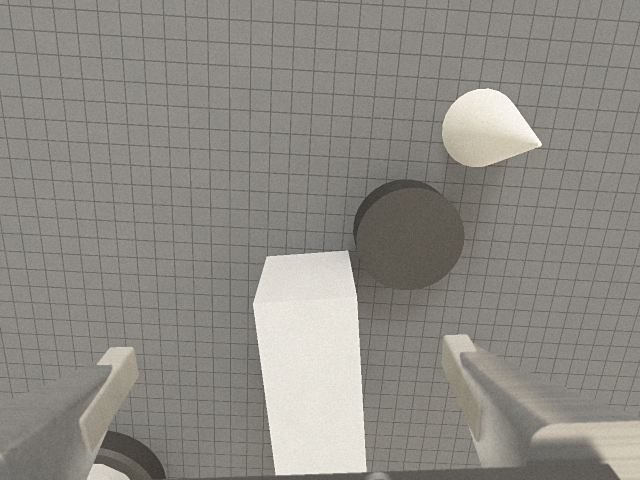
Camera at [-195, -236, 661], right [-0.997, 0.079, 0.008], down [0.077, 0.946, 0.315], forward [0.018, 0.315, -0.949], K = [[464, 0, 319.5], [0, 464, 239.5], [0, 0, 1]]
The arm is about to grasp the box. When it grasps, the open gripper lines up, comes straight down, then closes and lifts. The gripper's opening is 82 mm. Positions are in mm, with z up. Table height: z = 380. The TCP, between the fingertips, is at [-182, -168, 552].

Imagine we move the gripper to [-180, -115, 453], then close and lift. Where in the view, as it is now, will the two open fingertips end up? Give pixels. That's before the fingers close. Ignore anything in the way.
[227, 341] and [388, 335]

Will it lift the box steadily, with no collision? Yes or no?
No

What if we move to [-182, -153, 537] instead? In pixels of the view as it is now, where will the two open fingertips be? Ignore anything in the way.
[165, 375] and [428, 365]

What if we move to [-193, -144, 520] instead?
[215, 366] and [449, 358]

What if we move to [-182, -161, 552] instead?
[145, 383] and [444, 372]

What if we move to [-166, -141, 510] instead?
[151, 365] and [369, 357]

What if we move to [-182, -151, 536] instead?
[167, 378] and [428, 368]

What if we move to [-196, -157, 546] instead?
[201, 377] and [484, 367]

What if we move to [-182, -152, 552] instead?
[149, 411] and [441, 401]
